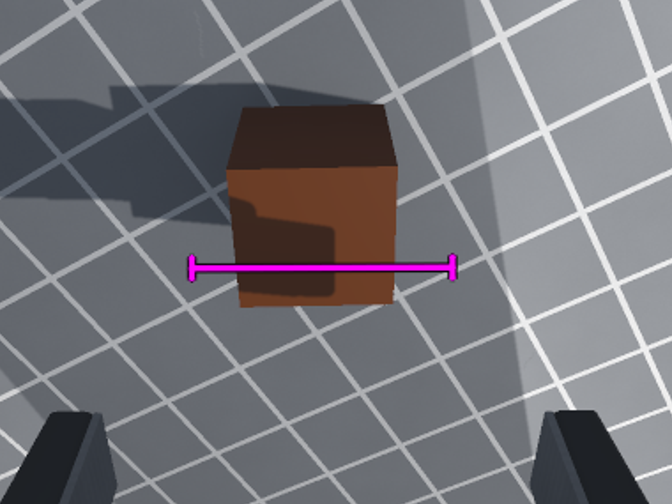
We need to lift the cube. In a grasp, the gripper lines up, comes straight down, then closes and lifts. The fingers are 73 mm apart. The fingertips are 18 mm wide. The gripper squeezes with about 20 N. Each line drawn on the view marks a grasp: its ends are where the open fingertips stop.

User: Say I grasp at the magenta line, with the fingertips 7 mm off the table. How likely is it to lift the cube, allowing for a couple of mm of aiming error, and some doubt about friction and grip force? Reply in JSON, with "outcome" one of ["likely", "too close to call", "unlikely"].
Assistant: {"outcome": "unlikely"}
